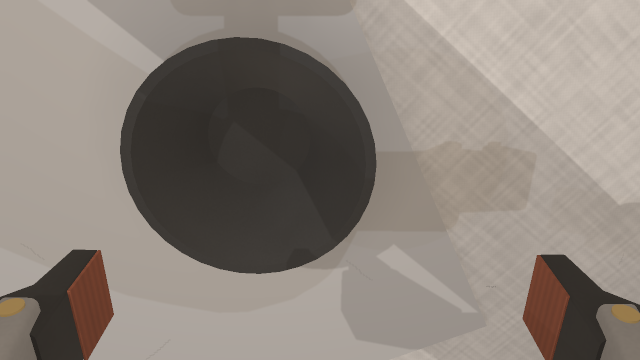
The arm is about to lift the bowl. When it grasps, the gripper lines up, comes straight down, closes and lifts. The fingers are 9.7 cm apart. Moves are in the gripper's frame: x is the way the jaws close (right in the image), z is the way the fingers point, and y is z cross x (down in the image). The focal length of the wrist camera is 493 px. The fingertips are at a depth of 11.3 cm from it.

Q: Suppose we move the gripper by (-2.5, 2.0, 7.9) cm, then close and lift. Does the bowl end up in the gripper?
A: Yes.
